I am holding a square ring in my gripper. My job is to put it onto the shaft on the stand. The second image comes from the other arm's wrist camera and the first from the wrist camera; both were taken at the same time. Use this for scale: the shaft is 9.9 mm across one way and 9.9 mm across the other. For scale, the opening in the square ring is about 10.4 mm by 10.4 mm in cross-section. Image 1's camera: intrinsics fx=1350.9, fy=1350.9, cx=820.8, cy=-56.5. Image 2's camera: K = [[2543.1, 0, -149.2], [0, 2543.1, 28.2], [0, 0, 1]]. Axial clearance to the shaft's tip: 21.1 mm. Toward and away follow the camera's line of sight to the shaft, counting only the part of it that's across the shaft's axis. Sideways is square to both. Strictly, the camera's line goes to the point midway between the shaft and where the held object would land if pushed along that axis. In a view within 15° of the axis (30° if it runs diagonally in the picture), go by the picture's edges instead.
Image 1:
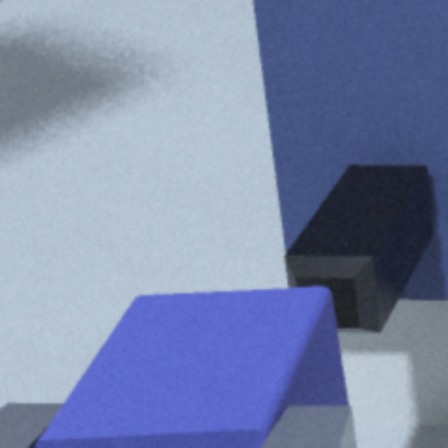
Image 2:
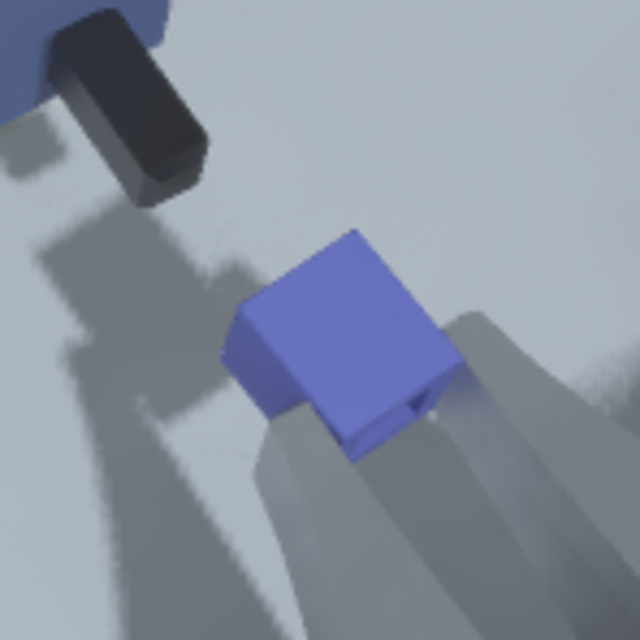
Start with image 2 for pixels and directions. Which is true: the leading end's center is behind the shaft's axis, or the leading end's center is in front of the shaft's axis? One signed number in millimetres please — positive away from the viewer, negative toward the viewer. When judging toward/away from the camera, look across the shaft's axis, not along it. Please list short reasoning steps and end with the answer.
Image 2: leading end at (285, 293), shaft at (180, 183)
Image 1: leading end at (247, 368), shaft at (327, 303)
Let g be the gap along the axis, d the offset away from image 2's camera, and s the offset to the right in image 2
s ≈ 2.8 mm
In image 2 it looks 18.0 mm out along the axis: 0.95 g + 0.33 d = 18.0
In image 1 it looks -3.1 mm across the axis (right is positive): 0.8 d + 0.6 s = -3.1
Solving: g = 21.0 mm, d = -6.0 mm
=> -6.0
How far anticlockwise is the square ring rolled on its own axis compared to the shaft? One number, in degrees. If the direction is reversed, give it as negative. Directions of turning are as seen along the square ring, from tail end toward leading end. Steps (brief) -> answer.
Across its leading end, its midline runs from (226, 332) to (344, 255)
Matched to the shaft, that would run from (226, 332) to (343, 255)
So it's rolled about 1° anticlockwise
=> +1
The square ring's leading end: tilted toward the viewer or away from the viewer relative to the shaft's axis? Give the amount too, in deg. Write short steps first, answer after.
If it were straight, the square ring would be seen about 74° from end-on
It's seen about 78° from end-on
Its tail end leans 78 - 74 = 4° away from the viewer, so its leading end points toward the viewer
=> toward, 4°
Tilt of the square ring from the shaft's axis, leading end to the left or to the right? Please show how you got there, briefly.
Leading end at (285, 293)
10 mm back along its center line: (338, 358)
If it were straight, that would be at (333, 360)
The difference has a component of 5.1 px to the right
At about 8.42 px/mm, that's 5.1 / 8.42 = 0.6 mm
Its tail end leans asin(0.6 / 10) = 3° that way, so its leading end points to the left
=> left
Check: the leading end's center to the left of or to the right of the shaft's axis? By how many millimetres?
right, 2.8 mm
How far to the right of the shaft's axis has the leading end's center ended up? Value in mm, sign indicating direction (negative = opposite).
+2.8
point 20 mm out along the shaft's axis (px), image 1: (255, 418)
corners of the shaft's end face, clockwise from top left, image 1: (295, 277), (354, 278), (359, 328), (301, 328)
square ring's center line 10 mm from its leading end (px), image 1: (211, 441)
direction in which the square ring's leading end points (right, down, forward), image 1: [-0.07, -0.35, 0.93]
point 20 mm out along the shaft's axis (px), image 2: (269, 310)
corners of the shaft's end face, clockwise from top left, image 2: (161, 183), (205, 160), (199, 184), (155, 206)
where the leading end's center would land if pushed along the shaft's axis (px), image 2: (189, 158)
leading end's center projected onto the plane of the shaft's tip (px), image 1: (325, 251)
